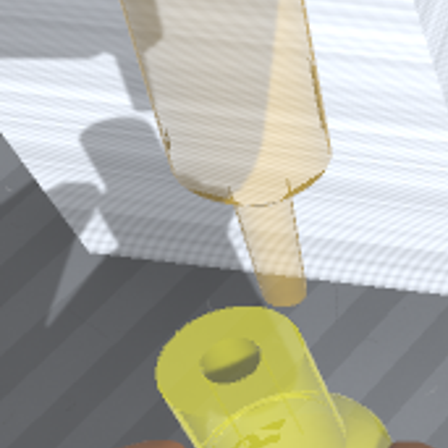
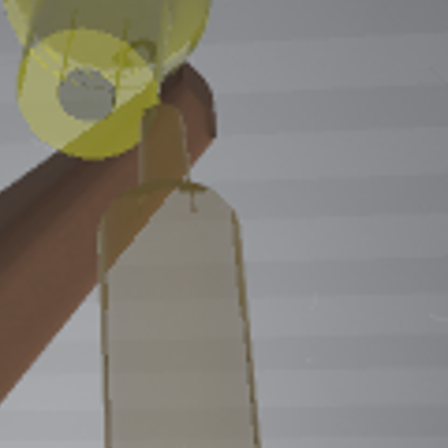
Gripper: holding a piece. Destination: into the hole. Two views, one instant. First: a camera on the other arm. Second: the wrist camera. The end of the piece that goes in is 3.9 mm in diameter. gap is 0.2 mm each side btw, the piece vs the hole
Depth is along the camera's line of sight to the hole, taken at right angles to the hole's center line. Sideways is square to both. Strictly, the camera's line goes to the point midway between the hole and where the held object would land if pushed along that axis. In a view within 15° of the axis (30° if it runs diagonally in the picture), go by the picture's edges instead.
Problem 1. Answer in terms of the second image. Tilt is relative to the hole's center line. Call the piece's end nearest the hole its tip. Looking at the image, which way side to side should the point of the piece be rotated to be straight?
Right
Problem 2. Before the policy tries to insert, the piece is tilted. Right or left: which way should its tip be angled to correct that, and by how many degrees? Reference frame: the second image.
Right, 8 degrees
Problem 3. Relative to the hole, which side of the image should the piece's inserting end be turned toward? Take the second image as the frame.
Right
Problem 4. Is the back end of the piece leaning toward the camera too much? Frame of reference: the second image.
No
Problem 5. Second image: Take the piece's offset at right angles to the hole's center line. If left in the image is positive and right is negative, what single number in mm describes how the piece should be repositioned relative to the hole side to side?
+5.8 mm
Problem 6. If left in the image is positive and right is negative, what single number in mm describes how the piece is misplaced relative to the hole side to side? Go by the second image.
-5.8 mm
